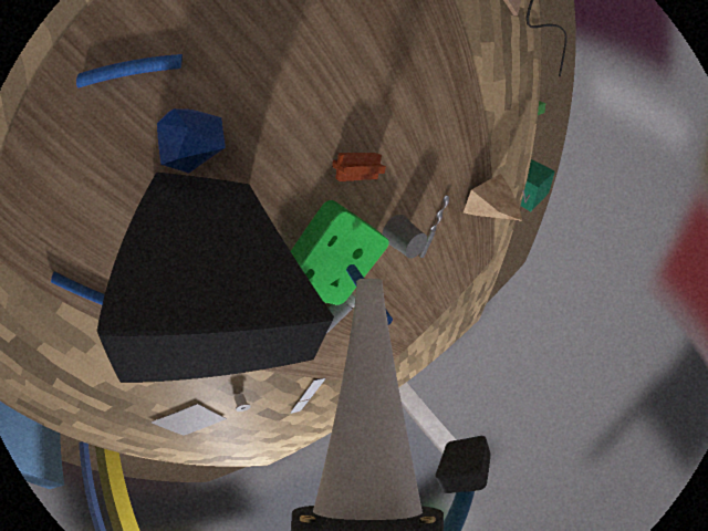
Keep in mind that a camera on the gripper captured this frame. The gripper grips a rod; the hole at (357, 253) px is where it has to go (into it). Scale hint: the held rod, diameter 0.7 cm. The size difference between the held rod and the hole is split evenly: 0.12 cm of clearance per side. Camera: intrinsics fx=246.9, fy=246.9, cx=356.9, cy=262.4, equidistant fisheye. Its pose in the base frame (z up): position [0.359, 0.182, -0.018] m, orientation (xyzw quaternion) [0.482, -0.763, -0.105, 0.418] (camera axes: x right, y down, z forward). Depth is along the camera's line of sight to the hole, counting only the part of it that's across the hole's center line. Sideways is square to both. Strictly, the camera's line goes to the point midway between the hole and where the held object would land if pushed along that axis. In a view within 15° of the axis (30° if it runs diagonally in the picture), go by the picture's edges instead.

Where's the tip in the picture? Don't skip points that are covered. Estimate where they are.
(351, 268)

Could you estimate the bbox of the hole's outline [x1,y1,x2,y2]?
[352, 248, 363, 259]

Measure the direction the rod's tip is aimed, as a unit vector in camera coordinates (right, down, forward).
[-0.35, -0.48, 0.81]

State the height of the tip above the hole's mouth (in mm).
11.5 mm

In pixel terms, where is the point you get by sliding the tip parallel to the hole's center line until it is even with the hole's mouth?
(342, 259)

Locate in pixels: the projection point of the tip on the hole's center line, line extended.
(367, 263)

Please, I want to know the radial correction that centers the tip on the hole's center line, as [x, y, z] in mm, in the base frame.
[-3.5, -11.8, 0.0]

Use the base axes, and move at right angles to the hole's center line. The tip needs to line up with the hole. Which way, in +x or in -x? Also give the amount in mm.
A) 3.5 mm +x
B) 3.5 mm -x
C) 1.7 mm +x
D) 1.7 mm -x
B

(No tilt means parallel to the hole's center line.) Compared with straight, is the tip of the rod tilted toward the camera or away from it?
The tip is tilted 15° away from the camera.

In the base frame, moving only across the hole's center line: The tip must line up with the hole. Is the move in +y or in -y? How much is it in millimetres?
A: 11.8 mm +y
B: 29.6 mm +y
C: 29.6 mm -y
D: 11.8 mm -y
D

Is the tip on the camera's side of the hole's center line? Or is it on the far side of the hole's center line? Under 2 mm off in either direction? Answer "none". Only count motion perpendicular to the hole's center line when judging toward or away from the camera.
Camera's side

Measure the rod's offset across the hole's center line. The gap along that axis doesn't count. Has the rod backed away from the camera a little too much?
No

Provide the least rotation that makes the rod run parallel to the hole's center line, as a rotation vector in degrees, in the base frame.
[9, -13, 0]
